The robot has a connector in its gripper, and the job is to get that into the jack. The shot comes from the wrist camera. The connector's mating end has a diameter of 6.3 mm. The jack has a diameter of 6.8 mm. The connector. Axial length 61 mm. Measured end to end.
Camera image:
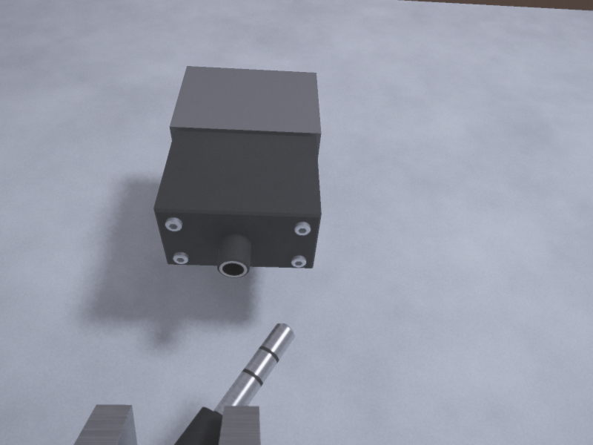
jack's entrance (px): (233, 269)
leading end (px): (287, 328)
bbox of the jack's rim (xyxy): [222, 262, 244, 275]
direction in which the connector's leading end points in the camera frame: [0.53, -0.63, 0.57]
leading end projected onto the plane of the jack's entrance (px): (287, 269)

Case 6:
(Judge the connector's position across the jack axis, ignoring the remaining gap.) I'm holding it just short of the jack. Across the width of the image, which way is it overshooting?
To the right.

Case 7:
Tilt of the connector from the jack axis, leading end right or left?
right

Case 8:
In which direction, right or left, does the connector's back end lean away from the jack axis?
left
